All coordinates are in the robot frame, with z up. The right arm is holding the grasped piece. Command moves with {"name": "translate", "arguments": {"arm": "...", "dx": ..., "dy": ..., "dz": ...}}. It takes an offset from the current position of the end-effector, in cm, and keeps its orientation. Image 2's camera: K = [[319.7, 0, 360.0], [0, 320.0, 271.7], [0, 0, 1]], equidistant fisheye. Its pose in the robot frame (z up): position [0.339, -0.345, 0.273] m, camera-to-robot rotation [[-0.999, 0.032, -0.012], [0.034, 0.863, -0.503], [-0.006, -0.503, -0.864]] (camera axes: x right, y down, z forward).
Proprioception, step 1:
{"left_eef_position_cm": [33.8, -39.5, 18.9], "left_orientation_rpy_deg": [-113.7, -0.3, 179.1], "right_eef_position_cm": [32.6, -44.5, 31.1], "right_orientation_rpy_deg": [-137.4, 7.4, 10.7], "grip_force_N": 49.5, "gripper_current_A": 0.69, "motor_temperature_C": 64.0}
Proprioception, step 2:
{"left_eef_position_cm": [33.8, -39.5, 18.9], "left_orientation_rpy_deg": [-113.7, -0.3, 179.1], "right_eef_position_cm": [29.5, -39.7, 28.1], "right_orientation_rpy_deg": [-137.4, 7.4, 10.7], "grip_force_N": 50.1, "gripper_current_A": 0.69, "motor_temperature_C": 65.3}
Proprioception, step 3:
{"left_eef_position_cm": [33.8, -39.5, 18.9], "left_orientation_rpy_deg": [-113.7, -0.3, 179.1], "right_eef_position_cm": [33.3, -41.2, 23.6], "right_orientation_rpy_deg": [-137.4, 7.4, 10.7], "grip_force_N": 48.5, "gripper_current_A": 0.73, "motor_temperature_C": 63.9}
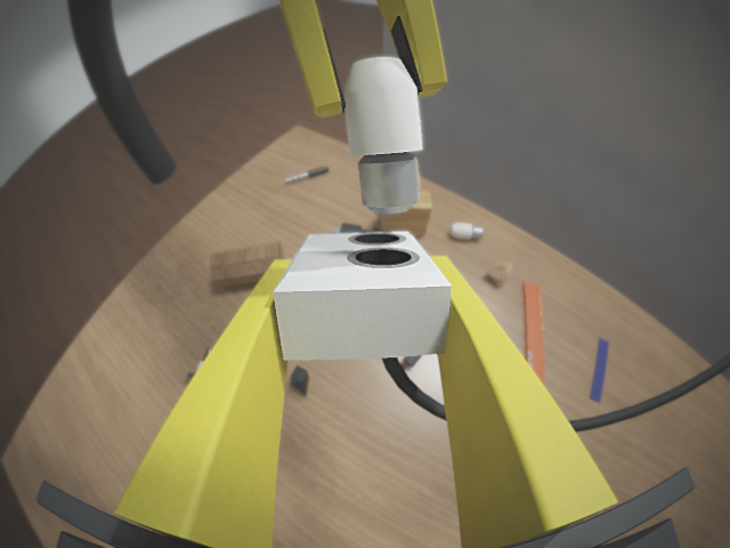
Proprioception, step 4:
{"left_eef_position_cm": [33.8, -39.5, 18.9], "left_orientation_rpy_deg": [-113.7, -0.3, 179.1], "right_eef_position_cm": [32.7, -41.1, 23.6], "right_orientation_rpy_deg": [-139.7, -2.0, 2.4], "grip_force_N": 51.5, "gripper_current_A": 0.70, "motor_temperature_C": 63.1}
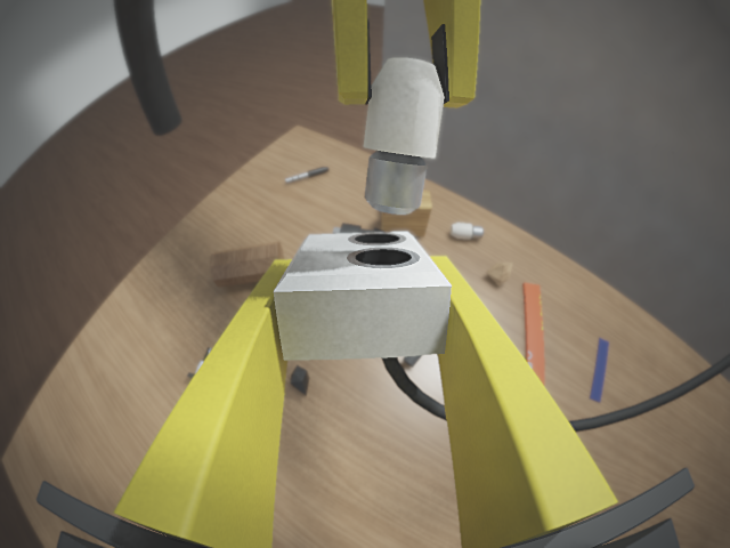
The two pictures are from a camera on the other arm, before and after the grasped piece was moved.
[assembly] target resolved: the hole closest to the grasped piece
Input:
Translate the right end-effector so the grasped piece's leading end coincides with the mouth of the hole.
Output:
{"name": "translate", "arguments": {"arm": "right", "dx": 0.2, "dy": 0.8, "dz": -0.9}}

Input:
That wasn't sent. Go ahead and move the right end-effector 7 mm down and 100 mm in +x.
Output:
{"name": "translate", "arguments": {"arm": "right", "dx": 10.0, "dy": 0.0, "dz": -0.7}}
